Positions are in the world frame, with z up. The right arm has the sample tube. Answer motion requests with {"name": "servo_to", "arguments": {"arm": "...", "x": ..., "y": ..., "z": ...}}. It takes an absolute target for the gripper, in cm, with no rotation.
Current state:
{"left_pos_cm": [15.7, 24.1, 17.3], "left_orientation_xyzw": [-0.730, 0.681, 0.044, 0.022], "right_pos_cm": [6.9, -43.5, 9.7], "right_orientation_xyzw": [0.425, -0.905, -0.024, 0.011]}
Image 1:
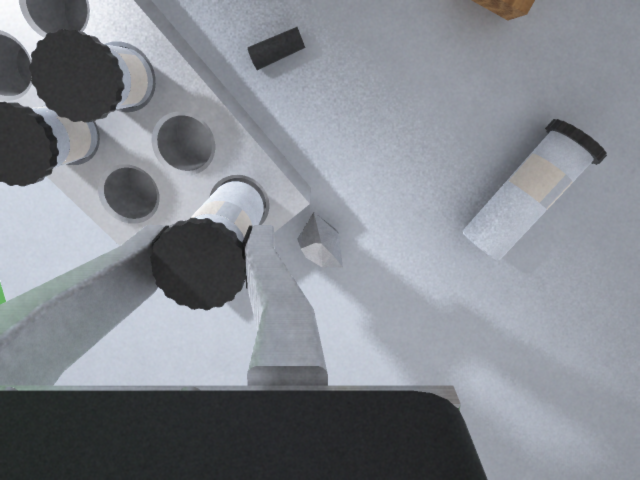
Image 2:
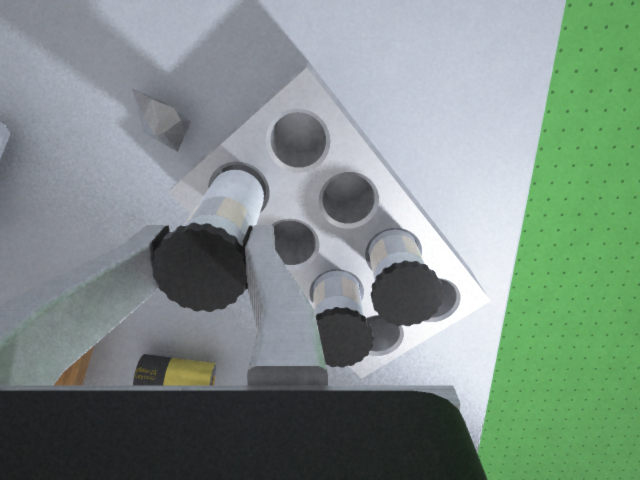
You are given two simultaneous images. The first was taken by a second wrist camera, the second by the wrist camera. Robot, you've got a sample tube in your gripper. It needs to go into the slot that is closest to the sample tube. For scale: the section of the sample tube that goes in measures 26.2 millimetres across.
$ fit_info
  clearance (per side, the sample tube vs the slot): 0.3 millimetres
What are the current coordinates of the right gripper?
[6.9, -43.5, 9.7]
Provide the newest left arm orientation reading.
[-0.730, 0.681, 0.044, 0.022]
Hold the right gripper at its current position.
{"name": "servo_to", "arguments": {"arm": "right", "x": 6.9, "y": -43.5, "z": 9.7}}
